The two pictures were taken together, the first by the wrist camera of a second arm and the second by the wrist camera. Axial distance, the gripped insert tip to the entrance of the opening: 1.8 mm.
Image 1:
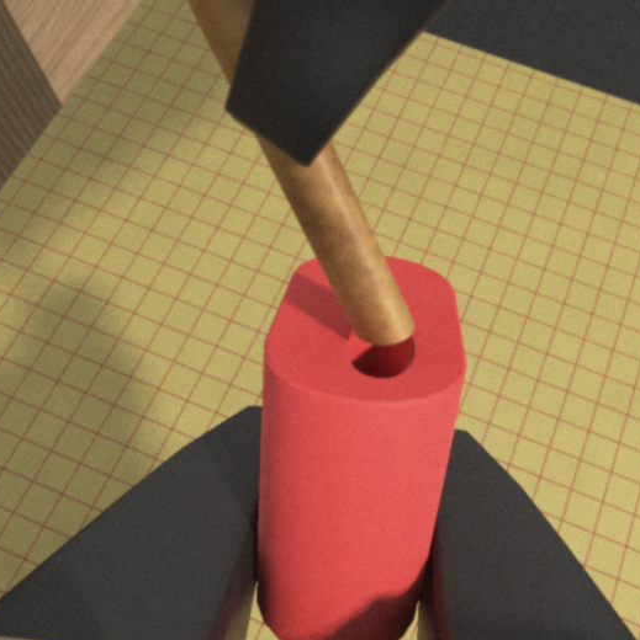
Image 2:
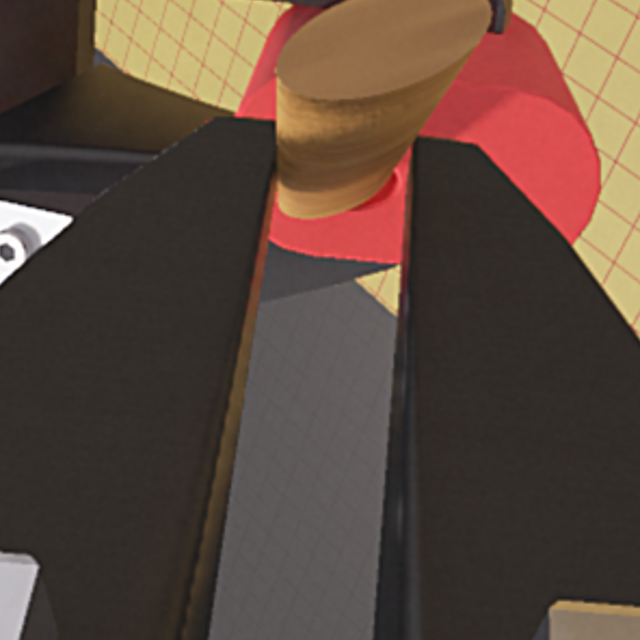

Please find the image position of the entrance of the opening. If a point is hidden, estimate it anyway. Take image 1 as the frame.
[380, 344]
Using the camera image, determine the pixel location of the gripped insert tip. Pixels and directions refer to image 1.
[382, 326]
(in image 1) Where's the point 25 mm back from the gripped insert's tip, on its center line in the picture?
[236, 22]
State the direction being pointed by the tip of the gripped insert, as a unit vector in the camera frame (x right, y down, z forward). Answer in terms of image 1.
[0.41, 0.82, 0.40]
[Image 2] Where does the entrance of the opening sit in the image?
[335, 178]
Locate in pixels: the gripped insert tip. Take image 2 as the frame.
[334, 186]
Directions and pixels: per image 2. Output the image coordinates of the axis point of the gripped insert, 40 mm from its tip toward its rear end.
[371, 81]
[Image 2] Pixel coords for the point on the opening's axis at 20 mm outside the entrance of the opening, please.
[321, 288]
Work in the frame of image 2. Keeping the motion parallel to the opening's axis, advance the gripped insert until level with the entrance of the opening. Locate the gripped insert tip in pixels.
[335, 178]
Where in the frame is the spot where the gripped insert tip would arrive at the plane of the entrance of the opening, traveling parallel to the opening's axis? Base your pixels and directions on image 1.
[380, 344]
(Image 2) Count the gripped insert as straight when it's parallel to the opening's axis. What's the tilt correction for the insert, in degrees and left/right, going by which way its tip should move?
2° right
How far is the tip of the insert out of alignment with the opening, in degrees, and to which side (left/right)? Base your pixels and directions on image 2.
2 degrees, left
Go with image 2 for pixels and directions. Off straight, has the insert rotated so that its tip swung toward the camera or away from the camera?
Away from the camera
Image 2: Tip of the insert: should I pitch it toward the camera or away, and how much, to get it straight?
Toward, 31°
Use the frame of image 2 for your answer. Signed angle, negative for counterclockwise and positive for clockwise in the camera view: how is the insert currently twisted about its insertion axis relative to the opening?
-26°
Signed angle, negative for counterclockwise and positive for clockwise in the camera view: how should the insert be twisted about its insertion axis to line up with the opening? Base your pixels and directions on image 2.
26°
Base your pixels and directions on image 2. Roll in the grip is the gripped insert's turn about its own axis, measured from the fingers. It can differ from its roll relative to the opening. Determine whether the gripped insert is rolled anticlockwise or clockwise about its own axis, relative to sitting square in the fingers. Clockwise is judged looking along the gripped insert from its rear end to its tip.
anticlockwise
